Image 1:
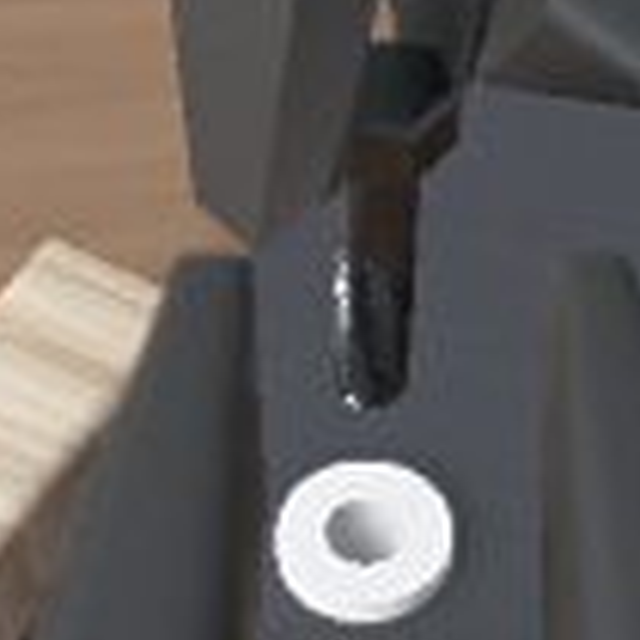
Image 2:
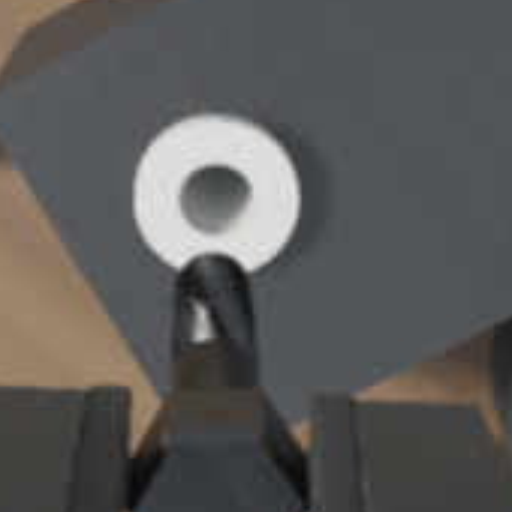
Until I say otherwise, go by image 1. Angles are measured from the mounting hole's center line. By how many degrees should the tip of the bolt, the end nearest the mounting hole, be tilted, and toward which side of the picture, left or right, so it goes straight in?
2° to the right

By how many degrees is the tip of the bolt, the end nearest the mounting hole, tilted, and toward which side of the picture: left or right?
2° to the left
